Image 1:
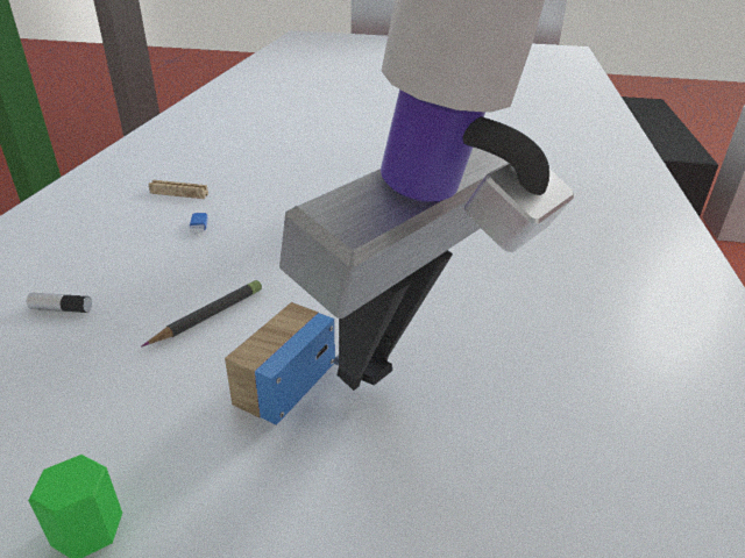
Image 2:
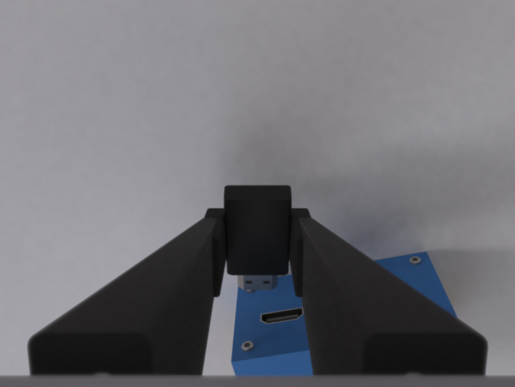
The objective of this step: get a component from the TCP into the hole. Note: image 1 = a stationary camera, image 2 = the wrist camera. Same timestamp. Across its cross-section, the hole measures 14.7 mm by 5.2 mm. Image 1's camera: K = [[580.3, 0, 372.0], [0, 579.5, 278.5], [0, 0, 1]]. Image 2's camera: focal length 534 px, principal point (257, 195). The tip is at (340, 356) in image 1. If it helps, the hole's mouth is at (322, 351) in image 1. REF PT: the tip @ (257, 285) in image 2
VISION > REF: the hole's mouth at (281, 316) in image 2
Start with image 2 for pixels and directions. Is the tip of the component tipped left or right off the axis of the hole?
left
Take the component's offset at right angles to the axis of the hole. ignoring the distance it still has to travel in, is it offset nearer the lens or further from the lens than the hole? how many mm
further from the lens, 5.4 mm
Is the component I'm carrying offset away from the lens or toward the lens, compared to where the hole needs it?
It's offset away from the lens.
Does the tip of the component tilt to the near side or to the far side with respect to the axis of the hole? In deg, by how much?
far side, 14 degrees
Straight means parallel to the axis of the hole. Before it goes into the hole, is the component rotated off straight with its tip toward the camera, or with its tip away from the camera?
It's rotated with its tip away from the camera.
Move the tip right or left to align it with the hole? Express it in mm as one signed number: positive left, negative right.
-5.5
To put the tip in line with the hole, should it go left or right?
right
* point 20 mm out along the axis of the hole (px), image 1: (345, 360)
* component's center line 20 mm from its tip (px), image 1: (359, 364)
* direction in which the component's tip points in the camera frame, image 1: [-0.73, -0.20, 0.66]
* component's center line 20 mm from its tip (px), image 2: (257, 245)
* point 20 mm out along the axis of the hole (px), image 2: (270, 270)
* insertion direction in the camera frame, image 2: [0.22, 0.87, 0.44]
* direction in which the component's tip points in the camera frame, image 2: [0.00, 0.78, 0.63]
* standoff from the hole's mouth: 11.5 mm
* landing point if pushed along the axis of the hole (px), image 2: (264, 310)
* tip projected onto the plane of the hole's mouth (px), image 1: (326, 351)
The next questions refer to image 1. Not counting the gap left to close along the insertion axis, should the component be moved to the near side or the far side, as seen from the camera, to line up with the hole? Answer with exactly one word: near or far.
near
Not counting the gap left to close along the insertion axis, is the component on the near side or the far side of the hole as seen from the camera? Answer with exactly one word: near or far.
far
